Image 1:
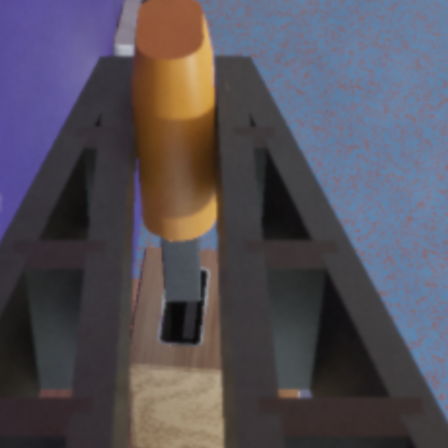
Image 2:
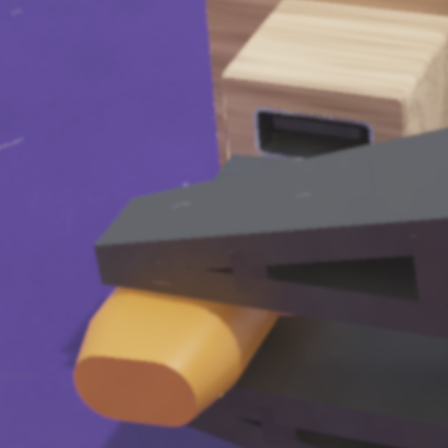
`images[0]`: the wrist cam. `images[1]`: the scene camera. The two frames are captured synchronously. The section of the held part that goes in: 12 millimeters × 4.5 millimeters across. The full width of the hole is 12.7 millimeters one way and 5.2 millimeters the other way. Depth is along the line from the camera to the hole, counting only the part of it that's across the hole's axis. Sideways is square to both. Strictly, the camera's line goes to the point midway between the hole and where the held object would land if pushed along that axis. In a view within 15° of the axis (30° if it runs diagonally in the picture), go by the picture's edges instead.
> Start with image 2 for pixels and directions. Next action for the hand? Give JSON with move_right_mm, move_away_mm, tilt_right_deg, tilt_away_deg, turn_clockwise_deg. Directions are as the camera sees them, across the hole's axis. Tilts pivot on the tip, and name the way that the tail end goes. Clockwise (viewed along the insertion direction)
{"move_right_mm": 0.0, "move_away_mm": -0.2, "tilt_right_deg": 0, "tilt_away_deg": -2, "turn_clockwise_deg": 6}
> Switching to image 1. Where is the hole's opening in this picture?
[184, 304]
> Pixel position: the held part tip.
[182, 266]
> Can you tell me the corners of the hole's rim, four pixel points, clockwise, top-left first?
[169, 267], [207, 269], [200, 345], [159, 342]
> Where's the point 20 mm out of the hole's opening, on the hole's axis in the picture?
[182, 196]
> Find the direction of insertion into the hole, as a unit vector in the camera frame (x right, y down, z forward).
[0.02, 0.78, 0.63]
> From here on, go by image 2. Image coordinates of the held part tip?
[287, 174]
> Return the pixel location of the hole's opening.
[313, 138]
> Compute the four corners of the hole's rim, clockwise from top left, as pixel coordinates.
[256, 109], [369, 125], [371, 168], [259, 151]
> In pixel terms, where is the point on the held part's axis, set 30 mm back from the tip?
[167, 343]
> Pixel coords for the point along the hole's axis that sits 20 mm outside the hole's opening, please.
[243, 238]
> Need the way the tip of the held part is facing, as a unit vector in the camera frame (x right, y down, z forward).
[0.40, -0.49, 0.78]
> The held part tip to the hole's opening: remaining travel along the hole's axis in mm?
7.4 mm
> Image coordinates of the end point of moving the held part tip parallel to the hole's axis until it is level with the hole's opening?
[313, 139]
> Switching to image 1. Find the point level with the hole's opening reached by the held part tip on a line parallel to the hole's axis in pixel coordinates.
[183, 304]
